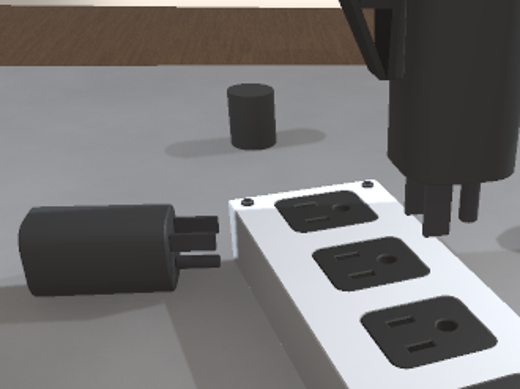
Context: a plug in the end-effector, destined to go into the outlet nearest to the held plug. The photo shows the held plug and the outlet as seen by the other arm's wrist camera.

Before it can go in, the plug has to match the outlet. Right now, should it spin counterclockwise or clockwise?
counterclockwise
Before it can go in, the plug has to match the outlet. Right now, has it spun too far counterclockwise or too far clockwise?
clockwise
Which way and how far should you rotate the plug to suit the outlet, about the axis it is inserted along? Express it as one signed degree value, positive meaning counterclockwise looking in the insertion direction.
+5°
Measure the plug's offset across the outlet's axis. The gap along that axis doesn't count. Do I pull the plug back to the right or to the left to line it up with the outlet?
left
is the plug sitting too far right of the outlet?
yes
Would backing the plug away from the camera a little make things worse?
No
